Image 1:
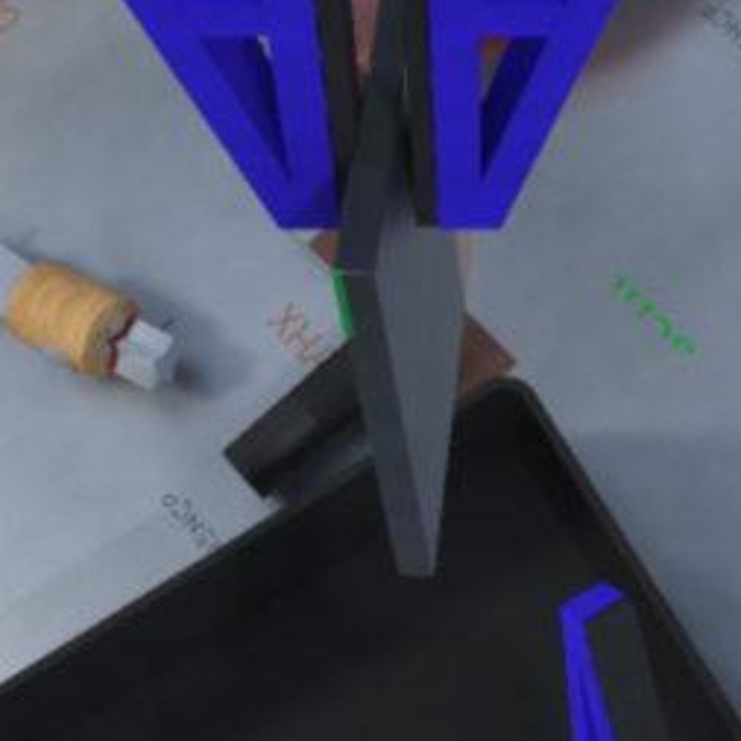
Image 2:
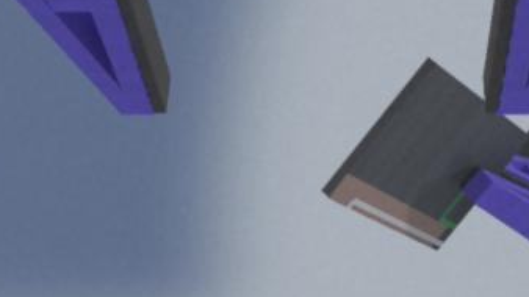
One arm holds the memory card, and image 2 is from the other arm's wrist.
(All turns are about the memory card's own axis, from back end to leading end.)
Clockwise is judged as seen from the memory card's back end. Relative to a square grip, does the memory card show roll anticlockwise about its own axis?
No
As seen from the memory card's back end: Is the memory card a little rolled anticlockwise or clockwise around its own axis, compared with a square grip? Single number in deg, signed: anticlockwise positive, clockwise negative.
-5.2
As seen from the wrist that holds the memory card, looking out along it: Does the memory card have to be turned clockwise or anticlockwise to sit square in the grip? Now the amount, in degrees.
Anticlockwise, 5.2°
